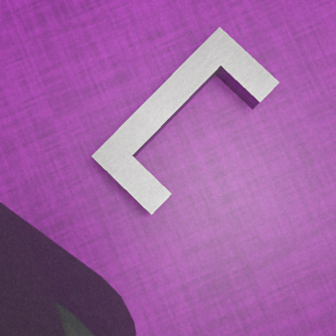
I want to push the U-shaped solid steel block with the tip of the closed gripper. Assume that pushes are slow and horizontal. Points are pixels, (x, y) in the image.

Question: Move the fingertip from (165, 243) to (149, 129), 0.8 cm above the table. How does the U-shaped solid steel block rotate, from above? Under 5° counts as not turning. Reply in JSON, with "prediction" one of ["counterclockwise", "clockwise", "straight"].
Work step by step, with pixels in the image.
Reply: In the image, it goes mostly up.
The center of mass is at (176, 114).
The push's line passes left of the center of mass.
Pushing up, left of the center of mass, turns it clockwise.
Answer: {"prediction": "clockwise"}
